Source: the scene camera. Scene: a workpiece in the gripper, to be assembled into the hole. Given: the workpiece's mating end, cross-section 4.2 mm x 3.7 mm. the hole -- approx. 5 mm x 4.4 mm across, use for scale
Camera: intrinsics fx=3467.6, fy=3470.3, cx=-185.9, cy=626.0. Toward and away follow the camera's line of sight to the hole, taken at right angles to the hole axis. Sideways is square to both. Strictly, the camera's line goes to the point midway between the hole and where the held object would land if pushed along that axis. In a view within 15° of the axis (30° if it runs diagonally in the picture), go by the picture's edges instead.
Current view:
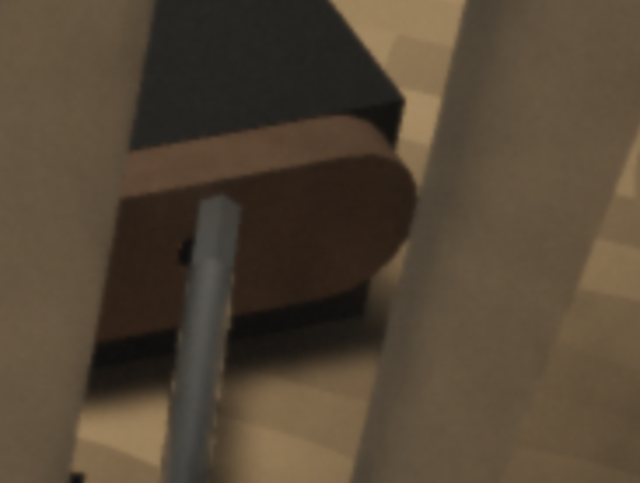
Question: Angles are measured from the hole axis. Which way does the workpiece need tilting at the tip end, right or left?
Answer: Left

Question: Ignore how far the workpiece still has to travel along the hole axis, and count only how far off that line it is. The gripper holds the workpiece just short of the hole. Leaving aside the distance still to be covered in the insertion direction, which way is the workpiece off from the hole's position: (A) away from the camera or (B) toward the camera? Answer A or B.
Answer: B

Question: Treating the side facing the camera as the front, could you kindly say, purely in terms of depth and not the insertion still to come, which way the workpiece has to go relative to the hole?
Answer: Toward the back

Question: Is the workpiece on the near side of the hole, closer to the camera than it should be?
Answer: Yes

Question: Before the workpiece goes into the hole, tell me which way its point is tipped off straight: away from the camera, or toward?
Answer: Away

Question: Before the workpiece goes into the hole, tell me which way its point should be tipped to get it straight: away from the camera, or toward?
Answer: Toward

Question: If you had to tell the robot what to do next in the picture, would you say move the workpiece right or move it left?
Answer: I'd say move it left.

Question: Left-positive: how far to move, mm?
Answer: 3.3 mm
